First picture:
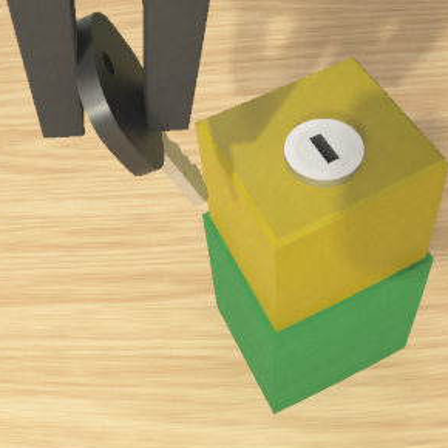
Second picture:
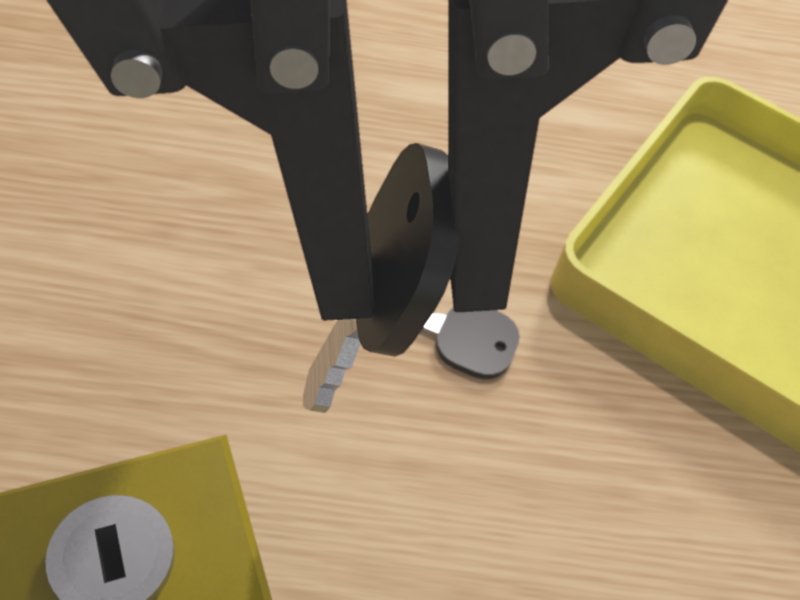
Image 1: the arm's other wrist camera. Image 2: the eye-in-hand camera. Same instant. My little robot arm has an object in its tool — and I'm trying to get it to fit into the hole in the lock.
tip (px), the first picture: (201, 193)
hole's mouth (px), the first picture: (324, 148)
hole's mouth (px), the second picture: (110, 553)
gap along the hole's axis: 15 mm
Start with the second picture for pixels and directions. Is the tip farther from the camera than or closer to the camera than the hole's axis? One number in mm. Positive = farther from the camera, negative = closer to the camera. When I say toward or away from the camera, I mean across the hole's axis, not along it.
14
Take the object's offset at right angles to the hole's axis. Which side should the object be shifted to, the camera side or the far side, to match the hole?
The camera side, 14 mm.
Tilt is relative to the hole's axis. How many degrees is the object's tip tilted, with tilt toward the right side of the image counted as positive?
-17°
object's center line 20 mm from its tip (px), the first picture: (161, 145)
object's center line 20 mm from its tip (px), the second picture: (356, 327)
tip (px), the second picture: (310, 402)
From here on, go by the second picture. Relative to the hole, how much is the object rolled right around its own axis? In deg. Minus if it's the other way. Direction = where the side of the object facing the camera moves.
-17
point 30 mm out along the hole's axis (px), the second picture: (78, 473)
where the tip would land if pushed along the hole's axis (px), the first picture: (208, 235)
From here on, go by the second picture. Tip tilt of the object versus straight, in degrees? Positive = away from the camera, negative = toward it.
-3°
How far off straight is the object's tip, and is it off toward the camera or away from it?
3°, toward the camera
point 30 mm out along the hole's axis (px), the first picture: (326, 54)
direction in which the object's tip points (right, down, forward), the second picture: [-0.39, 0.62, 0.68]
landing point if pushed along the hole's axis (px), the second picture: (307, 445)
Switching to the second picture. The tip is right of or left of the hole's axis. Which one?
right
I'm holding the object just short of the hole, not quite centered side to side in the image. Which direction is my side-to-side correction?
Leftward.
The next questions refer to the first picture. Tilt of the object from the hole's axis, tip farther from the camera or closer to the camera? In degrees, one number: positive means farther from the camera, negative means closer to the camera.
9
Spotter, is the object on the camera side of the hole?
Yes
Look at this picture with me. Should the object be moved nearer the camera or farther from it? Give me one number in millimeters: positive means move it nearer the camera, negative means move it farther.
-23 mm
